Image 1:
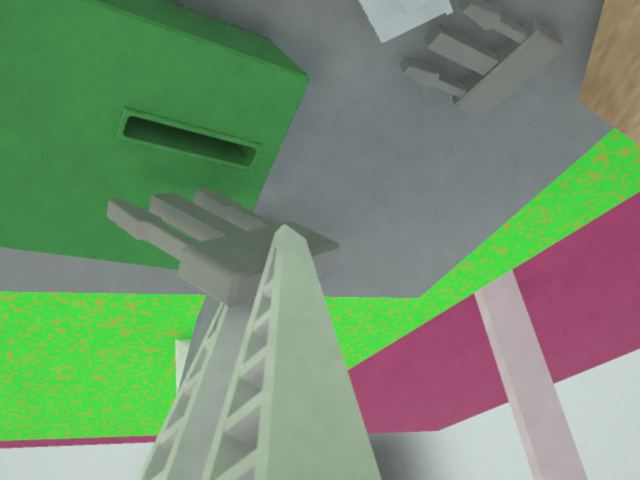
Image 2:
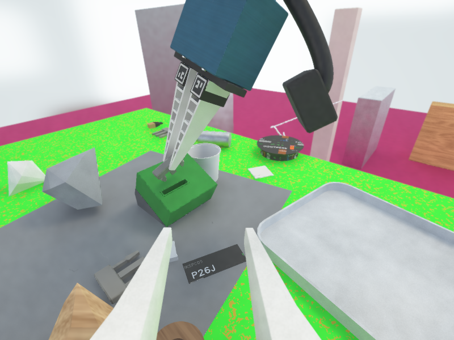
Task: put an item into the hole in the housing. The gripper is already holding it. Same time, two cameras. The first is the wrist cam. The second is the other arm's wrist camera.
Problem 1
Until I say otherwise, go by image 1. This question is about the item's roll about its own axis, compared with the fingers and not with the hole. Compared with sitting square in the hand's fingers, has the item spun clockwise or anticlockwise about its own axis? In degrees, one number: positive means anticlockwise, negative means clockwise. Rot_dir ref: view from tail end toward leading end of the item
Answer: +8
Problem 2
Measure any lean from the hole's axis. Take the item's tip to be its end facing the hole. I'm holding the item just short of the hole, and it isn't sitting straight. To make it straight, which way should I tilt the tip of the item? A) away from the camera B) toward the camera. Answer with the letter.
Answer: A
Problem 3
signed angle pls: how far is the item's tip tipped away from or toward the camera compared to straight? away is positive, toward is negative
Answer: -10°
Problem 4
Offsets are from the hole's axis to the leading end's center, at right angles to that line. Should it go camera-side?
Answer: Yes.
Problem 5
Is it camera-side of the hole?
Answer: No.
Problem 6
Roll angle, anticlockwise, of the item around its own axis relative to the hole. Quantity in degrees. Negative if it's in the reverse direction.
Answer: +5
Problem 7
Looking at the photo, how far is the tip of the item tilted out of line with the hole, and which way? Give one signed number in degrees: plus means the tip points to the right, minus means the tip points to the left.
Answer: -28°
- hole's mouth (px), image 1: [193, 142]
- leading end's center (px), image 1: [159, 201]
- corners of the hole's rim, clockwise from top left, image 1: [128, 114], [257, 148], [250, 167], [121, 136]
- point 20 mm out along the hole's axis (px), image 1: [213, 179]
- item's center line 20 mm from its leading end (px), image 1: [216, 232]
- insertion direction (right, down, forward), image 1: [-0.39, -0.55, 0.74]
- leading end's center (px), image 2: [173, 172]
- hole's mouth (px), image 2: [175, 186]
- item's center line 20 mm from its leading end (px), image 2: [171, 167]
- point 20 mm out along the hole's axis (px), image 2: [177, 176]
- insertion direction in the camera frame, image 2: [-0.31, 0.63, 0.71]
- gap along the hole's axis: 8.5 mm
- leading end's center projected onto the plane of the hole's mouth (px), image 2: [172, 176]
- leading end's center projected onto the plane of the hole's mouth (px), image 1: [153, 184]
